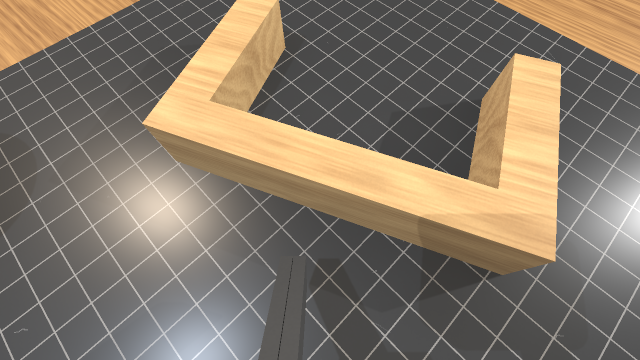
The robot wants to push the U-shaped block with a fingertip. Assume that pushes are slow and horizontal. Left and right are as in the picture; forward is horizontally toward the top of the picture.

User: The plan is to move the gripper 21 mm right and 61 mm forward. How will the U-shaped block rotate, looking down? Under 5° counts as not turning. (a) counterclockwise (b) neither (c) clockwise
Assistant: b

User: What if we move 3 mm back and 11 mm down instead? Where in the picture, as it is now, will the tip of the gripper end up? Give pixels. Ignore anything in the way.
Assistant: (296, 284)

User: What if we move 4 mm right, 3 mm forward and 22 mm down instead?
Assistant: (309, 271)

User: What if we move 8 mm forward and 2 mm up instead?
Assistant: (294, 247)

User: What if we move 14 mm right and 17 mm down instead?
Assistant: (333, 277)
